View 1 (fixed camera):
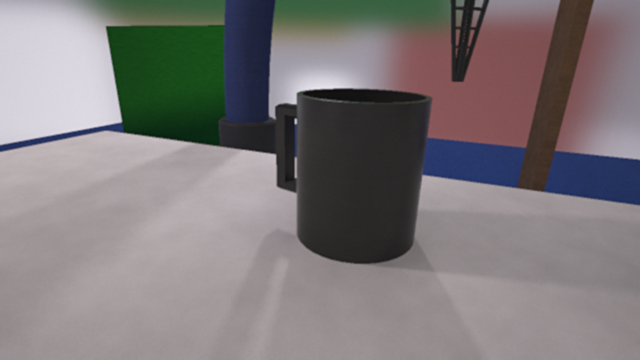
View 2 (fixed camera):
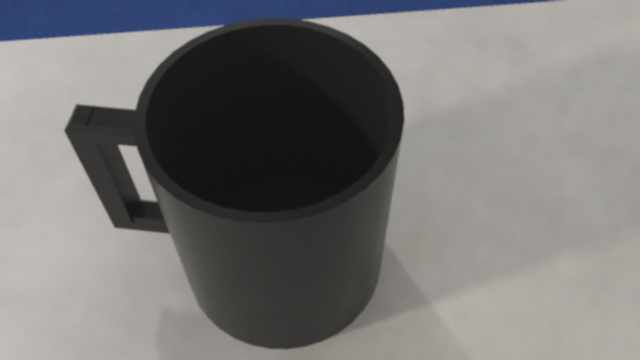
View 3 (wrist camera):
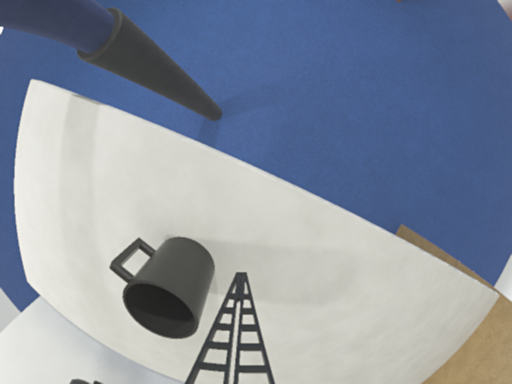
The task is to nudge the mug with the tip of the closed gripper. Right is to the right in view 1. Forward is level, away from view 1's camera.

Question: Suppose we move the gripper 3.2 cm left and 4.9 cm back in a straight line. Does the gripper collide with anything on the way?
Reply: No.
